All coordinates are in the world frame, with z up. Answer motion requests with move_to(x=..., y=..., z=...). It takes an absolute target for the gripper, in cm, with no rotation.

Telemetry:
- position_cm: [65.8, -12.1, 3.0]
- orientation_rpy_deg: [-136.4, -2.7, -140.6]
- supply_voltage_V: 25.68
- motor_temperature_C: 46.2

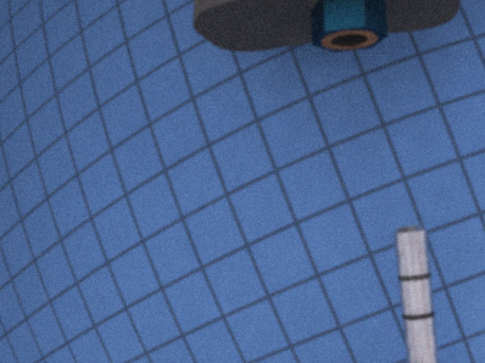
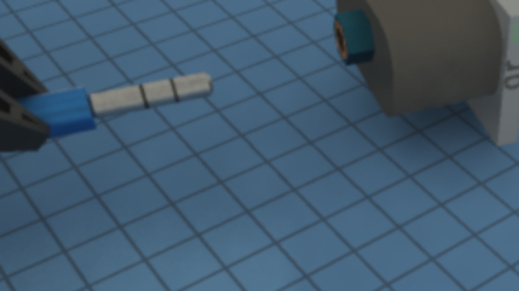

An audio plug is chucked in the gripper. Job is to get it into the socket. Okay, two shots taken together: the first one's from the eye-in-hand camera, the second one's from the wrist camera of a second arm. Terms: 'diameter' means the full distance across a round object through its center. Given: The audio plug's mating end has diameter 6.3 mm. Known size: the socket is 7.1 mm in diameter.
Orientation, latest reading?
[-136.4, -2.7, -140.6]
